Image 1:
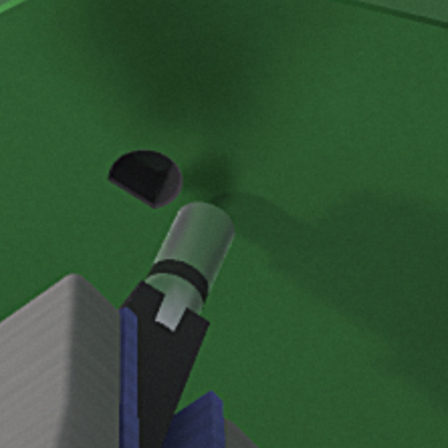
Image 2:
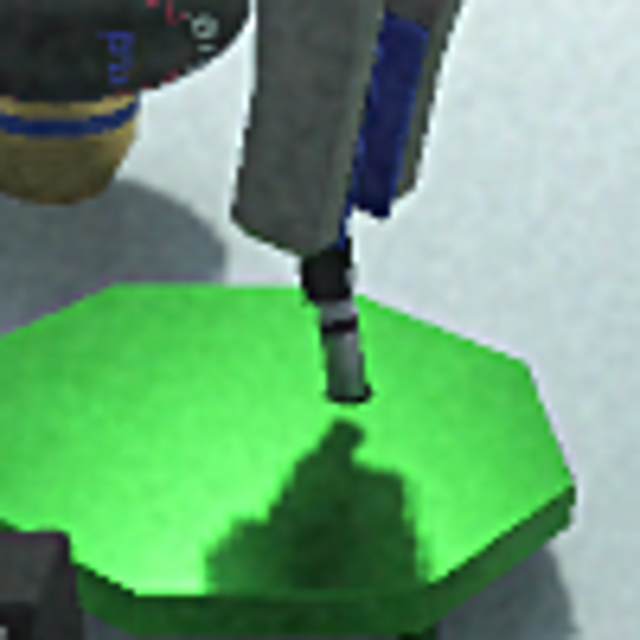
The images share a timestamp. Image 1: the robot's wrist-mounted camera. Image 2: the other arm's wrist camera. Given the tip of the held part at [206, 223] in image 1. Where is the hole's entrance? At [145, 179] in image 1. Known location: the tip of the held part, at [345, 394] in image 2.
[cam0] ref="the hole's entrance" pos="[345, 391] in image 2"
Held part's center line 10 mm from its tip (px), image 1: [169, 302]
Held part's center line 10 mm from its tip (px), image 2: [332, 309]
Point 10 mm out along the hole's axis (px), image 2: [351, 314]
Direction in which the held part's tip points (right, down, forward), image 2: [0.13, 0.98, 0.18]
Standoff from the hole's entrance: 3 mm
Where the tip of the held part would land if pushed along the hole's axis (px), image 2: [343, 417]
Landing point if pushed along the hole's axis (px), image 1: [207, 203]
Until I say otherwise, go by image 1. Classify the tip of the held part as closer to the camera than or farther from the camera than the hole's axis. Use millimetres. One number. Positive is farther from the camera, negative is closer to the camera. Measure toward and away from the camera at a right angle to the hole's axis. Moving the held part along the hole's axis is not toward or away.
2
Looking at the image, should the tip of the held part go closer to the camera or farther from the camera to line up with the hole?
Closer
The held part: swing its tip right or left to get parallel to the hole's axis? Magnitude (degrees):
15 degrees left
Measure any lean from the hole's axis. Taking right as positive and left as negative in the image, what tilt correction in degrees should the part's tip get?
-15°
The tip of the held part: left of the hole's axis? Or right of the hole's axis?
Right
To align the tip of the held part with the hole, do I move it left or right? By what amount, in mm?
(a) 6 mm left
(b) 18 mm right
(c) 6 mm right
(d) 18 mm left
a
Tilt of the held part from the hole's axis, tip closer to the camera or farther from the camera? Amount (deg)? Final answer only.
8 degrees closer
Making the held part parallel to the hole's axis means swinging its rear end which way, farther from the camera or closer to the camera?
Closer
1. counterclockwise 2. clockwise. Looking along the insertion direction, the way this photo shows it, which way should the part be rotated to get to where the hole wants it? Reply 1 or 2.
2
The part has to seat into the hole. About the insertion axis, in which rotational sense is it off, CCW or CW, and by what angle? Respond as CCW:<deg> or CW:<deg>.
CCW:9
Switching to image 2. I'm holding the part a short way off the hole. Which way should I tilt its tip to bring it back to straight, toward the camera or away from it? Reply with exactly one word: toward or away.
away
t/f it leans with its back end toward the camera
false
